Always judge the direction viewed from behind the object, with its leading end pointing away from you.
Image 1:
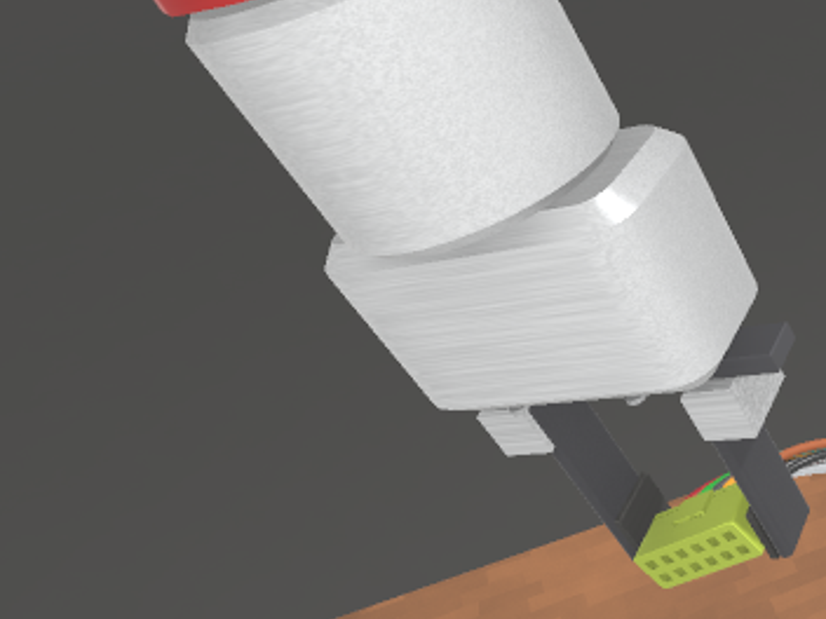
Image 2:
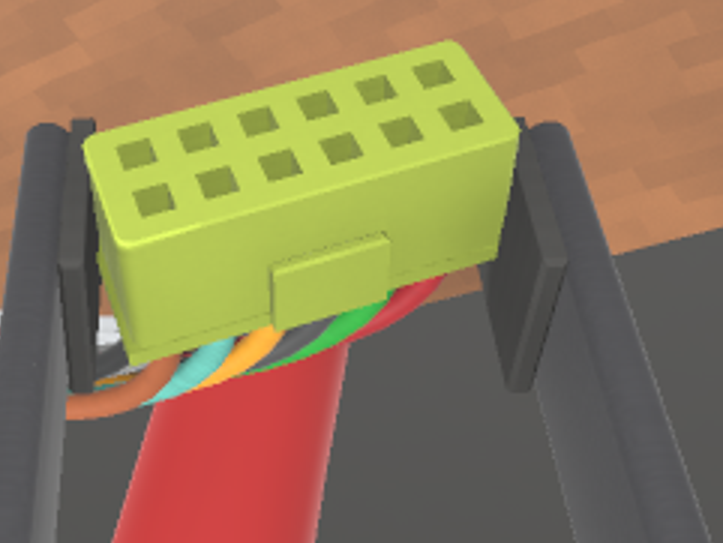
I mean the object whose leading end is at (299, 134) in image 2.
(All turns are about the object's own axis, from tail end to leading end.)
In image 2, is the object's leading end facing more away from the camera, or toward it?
Toward
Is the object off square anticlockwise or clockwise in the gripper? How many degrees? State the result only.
Clockwise, 17°
